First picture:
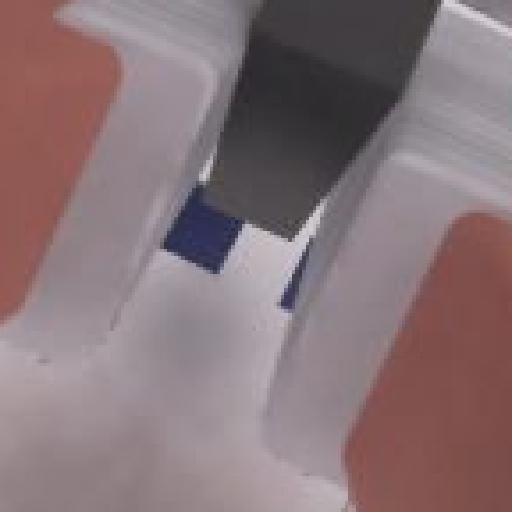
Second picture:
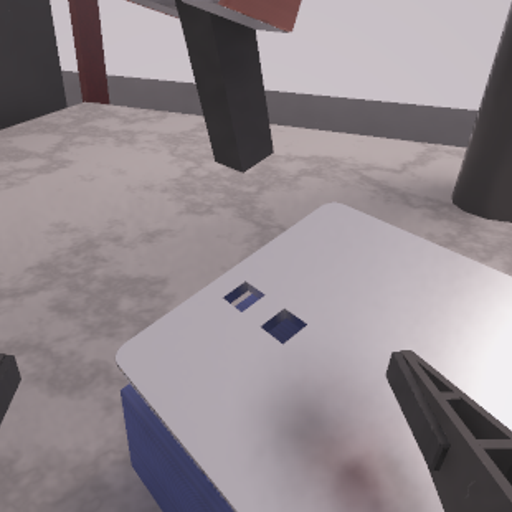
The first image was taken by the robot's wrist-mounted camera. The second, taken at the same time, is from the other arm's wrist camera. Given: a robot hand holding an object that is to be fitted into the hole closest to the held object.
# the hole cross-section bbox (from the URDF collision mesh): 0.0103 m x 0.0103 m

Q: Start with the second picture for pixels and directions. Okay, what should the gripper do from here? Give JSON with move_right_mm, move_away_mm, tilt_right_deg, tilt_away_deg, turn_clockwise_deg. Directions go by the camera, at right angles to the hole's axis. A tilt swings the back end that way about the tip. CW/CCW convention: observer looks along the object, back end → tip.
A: {"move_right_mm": 1.8, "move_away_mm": -4.9, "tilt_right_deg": 0, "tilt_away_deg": 0, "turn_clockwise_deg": 3}
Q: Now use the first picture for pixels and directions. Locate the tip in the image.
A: [266, 177]
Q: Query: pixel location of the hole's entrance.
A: [201, 223]
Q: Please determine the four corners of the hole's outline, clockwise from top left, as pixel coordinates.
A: [186, 172], [253, 206], [217, 276], [148, 242]
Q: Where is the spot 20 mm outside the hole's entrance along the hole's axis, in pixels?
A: [209, 199]
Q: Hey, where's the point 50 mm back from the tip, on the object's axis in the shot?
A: [332, 46]
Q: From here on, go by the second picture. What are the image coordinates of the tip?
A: [244, 158]
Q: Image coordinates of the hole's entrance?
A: [283, 325]
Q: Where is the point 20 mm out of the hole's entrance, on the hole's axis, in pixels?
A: [274, 278]
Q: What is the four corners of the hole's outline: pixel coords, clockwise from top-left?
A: [260, 326], [284, 308], [308, 324], [283, 344]
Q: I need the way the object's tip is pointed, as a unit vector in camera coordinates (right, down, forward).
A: [0.22, 0.69, 0.69]
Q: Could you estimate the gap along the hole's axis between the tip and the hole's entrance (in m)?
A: 0.055 m
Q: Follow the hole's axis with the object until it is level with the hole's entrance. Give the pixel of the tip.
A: [275, 315]
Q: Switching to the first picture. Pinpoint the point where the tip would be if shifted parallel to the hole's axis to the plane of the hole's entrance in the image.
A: [230, 249]
